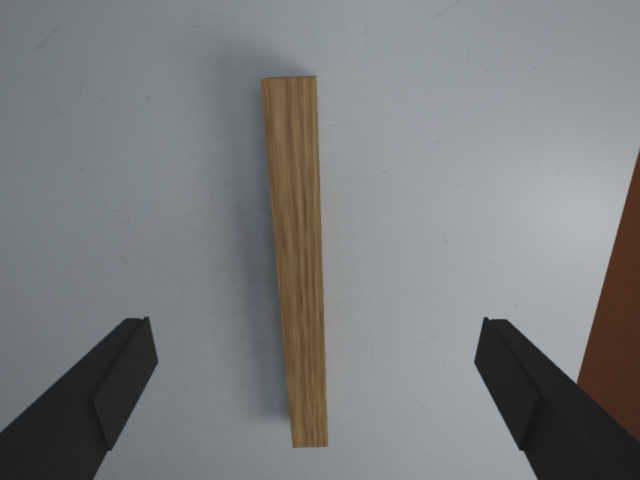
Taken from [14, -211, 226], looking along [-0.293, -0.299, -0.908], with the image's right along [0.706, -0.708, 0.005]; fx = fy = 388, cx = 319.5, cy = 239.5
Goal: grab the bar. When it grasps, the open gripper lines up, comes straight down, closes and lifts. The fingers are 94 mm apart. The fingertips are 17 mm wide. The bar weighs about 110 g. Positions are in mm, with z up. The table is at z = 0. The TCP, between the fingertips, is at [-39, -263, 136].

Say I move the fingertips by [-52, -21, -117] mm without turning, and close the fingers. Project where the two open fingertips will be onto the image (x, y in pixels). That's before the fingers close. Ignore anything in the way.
[205, 283] and [357, 283]

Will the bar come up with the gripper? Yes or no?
Yes

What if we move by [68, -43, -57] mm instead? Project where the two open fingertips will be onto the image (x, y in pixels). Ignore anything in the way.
[393, 212] and [624, 213]

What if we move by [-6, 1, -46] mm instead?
[186, 271] and [420, 272]

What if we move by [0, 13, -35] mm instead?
[161, 256] and [421, 257]

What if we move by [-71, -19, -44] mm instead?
[135, 387] and [339, 387]

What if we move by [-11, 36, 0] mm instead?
[18, 287] and [366, 288]

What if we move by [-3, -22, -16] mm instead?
[220, 351] and [490, 351]
